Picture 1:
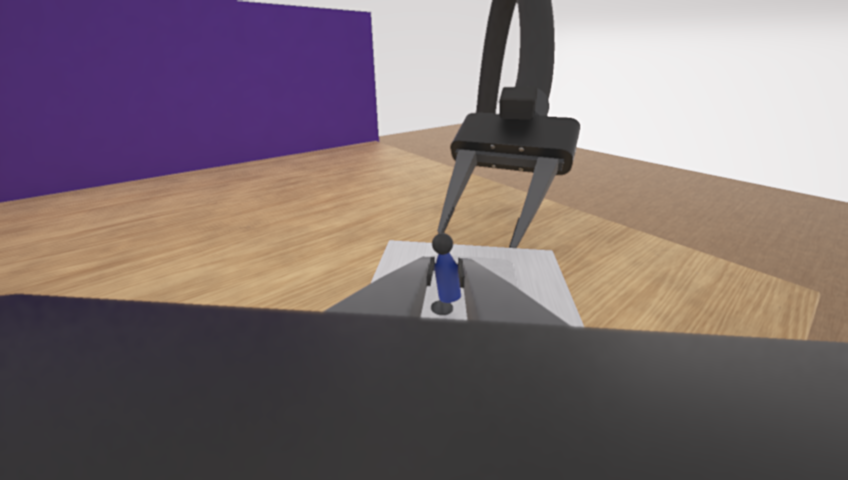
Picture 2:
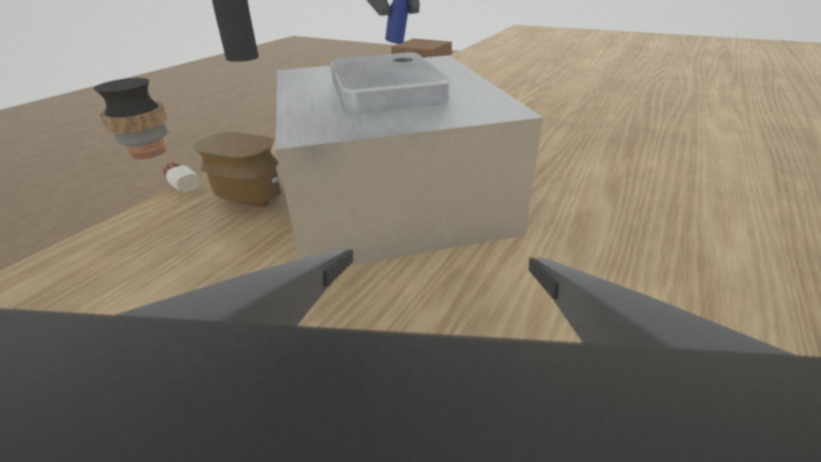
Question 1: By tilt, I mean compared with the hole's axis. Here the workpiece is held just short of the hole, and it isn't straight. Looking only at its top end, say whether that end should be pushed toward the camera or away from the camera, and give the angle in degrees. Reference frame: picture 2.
Away from the camera, 5°

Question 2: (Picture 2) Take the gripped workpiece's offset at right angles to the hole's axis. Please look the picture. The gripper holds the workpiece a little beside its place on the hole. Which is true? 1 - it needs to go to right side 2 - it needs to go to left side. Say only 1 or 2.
1

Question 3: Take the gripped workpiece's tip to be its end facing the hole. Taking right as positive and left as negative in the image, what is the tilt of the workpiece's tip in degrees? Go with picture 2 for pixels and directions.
-11°

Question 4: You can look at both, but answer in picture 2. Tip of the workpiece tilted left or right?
Left

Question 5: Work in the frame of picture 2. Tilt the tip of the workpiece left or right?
Right

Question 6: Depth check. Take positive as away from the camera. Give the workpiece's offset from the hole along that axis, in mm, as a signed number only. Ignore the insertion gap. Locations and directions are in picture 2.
+2.9

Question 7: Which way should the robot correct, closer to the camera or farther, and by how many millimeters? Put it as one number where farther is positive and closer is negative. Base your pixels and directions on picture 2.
-2.9 mm

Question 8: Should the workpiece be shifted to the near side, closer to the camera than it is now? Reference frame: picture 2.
Yes
